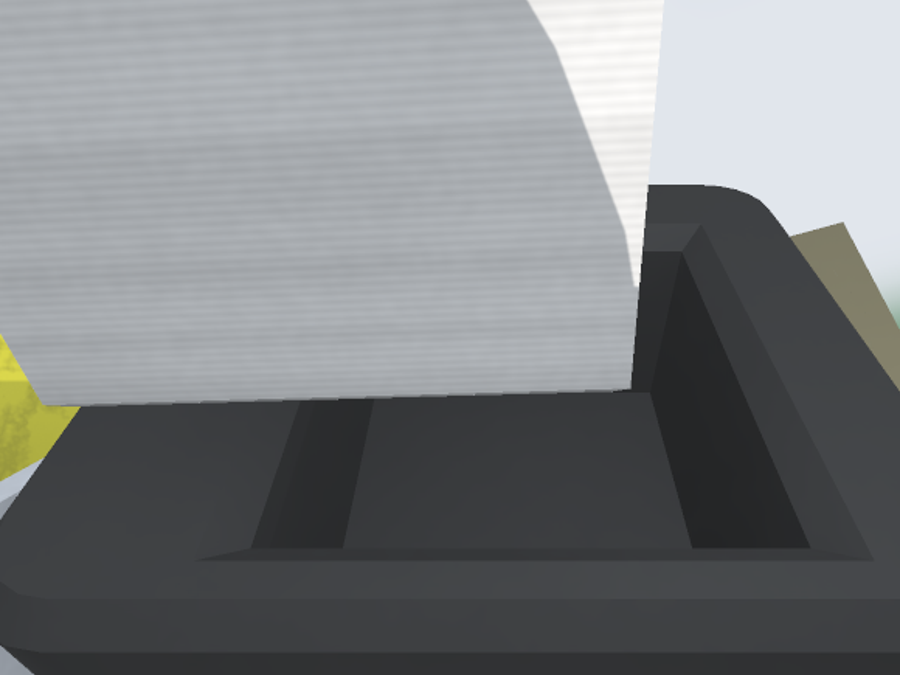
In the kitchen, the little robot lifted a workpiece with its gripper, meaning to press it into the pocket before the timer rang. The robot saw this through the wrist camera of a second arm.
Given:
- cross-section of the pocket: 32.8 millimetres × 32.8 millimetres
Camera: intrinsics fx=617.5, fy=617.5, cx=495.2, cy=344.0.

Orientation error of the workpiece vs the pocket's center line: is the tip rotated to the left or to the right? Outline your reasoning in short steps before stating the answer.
Tip at (383,272)
10 mm back along its center line: (357,120)
If it were straight, that would be at (363,126)
The difference has a component of 7.7 px to the left
At about 17.36 px/mm, that's 7.7 / 17.36 = 0.4 mm
Its back end leans asin(0.4 / 10) = 2° that way, so its tip points to the right
Answer: Right

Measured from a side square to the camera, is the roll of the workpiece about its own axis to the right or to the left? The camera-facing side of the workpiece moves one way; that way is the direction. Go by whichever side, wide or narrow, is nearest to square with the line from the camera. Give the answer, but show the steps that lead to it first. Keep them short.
Across its tip, its midline runs from (187,279) to (585,264)
Square to the camera, that would run from (171,304) to (574,243)
So it's rolled about 14° to the left
Answer: Left

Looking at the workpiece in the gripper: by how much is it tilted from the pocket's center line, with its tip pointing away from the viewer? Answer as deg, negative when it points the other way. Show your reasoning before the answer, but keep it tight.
If it were straight, the workpiece would be seen about 57° from end-on
It's seen about 64° from end-on
Its back end leans 64 - 57 = 7° away from the viewer, so its tip points toward the viewer
Answer: -7
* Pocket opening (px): (522,342)
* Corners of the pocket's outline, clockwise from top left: (347,233), (685,233), (822,528), (241,528)
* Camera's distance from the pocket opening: 4.7 cm
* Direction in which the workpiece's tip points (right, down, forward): [0.05, 0.83, 0.56]
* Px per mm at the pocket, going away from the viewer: 8.5
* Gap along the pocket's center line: 7.1 mm
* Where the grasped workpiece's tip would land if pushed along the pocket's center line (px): (394,351)
